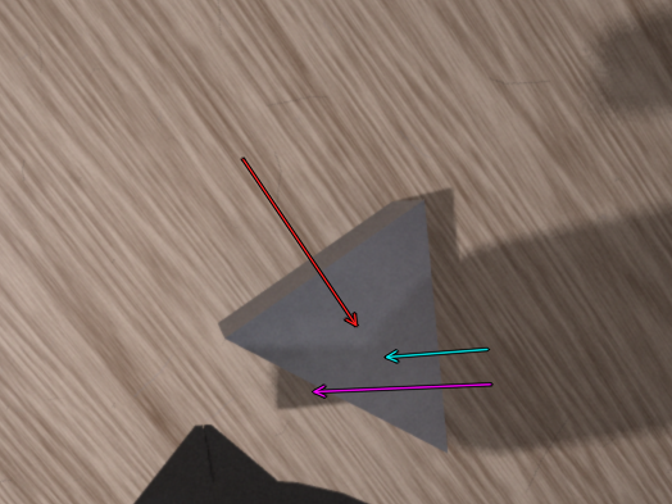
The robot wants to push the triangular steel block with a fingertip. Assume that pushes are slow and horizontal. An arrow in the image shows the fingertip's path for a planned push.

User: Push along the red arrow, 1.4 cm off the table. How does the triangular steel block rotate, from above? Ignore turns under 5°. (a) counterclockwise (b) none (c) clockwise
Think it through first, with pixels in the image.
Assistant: The push goes from (243, 159) to (356, 325).
In the image, it goes mostly down.
The center of mass is at (353, 325). Projected to the push's height, it's at (359, 329).
The push's line passes through the center of mass.
Pushing down, through the center of mass, slides it with almost no turn.
Answer: b
